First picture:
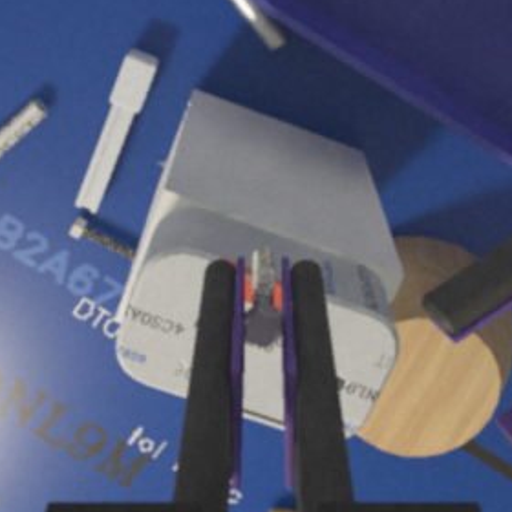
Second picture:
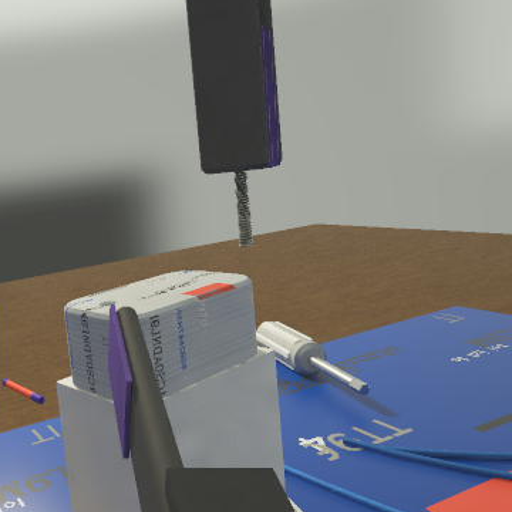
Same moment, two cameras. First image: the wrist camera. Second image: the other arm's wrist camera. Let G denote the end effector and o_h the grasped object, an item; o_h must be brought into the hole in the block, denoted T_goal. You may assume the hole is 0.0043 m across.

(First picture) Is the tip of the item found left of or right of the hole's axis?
left
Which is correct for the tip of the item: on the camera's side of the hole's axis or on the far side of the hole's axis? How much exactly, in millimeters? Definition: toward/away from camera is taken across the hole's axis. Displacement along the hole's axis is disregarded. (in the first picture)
39 mm to the camera's side
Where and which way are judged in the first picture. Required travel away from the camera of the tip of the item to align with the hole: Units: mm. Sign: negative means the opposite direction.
39
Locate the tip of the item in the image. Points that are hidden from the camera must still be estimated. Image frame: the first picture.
[263, 256]
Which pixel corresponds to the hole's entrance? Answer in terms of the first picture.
[335, 385]
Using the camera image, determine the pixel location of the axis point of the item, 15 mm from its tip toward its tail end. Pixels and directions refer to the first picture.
[263, 291]
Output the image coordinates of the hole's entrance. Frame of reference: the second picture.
[108, 303]
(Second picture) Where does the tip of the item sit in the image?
[246, 245]
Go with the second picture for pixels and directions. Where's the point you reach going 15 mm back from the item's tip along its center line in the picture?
[241, 192]
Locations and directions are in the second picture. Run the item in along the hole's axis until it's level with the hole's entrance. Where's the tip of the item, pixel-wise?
[250, 292]
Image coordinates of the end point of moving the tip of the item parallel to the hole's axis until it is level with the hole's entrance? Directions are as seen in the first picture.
[263, 229]
